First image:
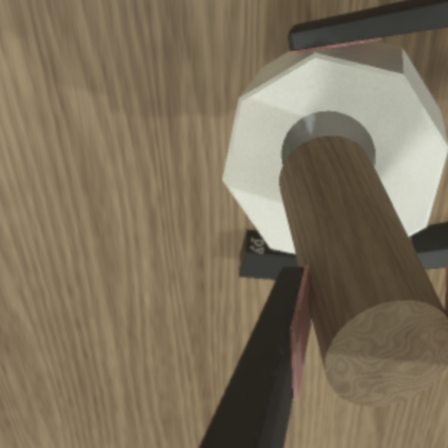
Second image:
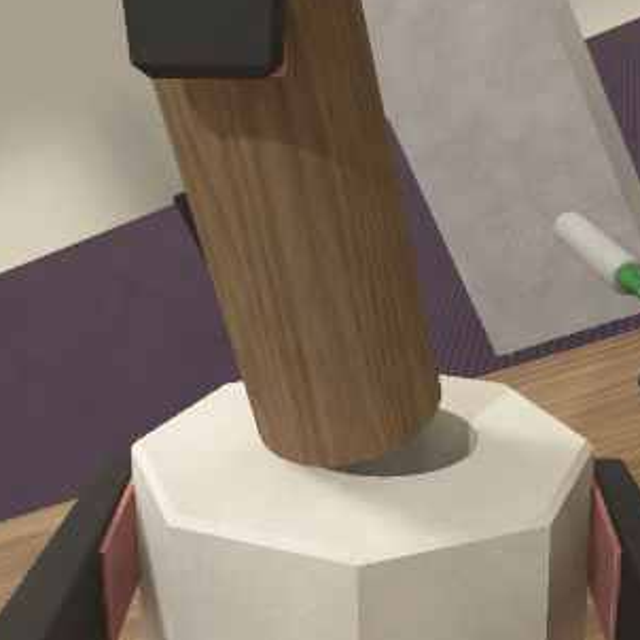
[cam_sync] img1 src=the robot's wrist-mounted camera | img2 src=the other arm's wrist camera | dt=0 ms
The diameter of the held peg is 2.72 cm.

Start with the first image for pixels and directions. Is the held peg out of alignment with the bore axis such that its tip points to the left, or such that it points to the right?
left
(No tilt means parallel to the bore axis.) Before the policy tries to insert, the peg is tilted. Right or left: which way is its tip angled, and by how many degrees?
Left, 17 degrees
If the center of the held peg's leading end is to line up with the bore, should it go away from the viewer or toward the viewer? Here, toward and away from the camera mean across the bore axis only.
toward
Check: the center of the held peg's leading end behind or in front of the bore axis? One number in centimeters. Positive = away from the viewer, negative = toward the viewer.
+0.50
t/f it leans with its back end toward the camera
false
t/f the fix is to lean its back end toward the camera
true
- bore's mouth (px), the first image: (328, 156)
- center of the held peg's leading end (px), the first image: (326, 178)
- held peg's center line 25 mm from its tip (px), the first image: (344, 226)
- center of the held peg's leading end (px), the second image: (349, 405)
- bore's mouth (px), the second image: (383, 435)
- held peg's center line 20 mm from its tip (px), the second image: (319, 287)
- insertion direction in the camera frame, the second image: [0.00, 0.97, 0.23]
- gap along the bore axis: 0.43 cm
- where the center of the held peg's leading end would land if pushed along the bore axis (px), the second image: (349, 433)
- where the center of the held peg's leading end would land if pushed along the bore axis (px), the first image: (328, 172)
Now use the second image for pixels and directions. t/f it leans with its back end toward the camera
true
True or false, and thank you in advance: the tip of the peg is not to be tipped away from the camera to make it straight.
True
